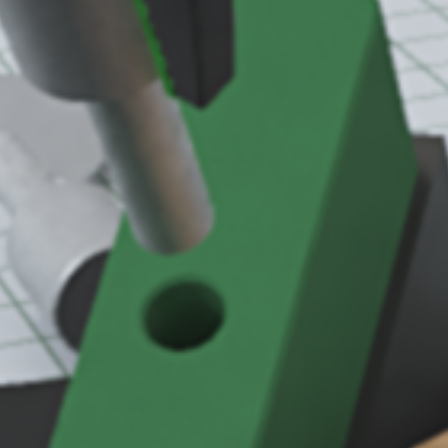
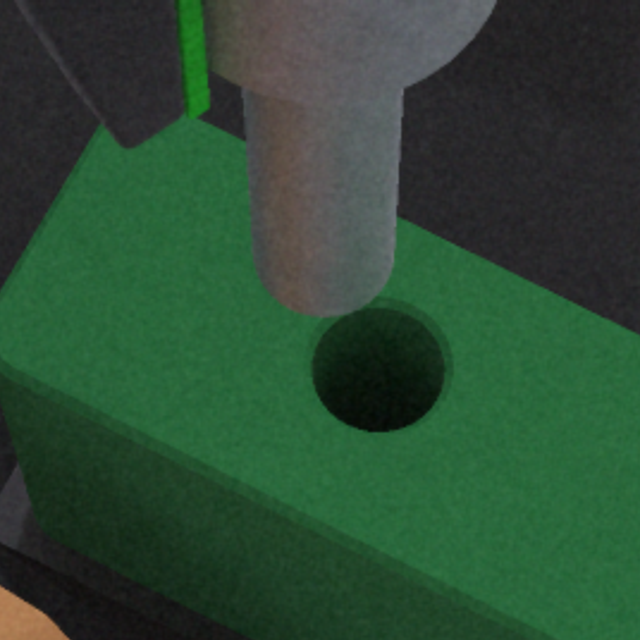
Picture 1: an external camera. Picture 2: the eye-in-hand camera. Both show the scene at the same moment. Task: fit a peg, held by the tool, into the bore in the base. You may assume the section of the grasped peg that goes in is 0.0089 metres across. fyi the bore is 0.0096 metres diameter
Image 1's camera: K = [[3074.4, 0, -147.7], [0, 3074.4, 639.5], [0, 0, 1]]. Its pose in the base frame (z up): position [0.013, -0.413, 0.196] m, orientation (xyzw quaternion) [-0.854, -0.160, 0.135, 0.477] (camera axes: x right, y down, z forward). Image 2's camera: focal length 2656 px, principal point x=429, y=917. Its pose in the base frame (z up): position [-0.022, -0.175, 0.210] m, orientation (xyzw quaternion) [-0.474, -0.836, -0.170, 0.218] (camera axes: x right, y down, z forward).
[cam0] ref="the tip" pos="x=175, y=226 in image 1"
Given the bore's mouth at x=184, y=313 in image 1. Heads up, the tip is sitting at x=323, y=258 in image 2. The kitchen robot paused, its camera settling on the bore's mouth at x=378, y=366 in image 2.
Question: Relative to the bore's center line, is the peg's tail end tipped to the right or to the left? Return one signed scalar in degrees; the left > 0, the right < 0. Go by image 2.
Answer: 0

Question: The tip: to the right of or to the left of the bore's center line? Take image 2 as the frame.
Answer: Left

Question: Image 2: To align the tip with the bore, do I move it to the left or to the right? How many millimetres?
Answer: Right, 3.8 mm

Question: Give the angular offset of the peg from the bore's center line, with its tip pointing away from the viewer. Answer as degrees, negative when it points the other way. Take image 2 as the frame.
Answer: 0

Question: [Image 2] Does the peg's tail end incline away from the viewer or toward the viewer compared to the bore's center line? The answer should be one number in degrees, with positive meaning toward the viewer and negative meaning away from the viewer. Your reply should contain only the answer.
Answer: 0

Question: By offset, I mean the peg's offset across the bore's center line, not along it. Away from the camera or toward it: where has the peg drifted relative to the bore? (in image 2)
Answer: Toward it

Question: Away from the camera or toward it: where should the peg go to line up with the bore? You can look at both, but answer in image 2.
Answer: Away from it
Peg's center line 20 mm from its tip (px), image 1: x=136, y=119
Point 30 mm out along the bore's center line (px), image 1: x=129, y=165
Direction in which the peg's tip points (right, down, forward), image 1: [0.29, 0.44, 0.85]
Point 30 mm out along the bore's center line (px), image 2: x=387, y=161
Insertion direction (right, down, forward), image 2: [-0.04, 0.21, 0.98]
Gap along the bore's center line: 22.4 mm
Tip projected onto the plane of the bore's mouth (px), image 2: x=324, y=400
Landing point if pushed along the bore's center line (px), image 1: x=213, y=333

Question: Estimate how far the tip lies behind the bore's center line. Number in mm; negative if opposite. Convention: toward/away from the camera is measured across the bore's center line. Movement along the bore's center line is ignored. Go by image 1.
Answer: -4.1

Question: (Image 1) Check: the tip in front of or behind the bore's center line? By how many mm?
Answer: In front, 4.1 mm

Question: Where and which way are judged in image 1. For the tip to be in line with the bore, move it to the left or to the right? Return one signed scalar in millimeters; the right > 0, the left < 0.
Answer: -2.4

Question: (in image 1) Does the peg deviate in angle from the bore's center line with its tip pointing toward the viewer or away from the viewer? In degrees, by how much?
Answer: 0 degrees
